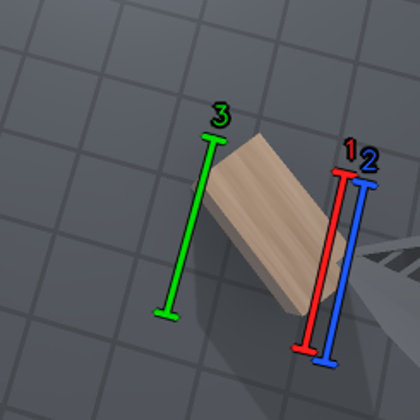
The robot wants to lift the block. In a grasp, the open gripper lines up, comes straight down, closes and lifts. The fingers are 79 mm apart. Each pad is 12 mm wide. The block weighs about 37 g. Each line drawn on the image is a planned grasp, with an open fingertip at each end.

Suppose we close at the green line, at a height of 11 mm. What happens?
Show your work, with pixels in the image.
Open fingertips: (166, 314) and (214, 138)
Way in: clear.
The fingers overlap it by 16 mm from their tips.
They meet a corner or a slope.
That's too steep for friction to hold.
Answer: It slips out as the fingers close.
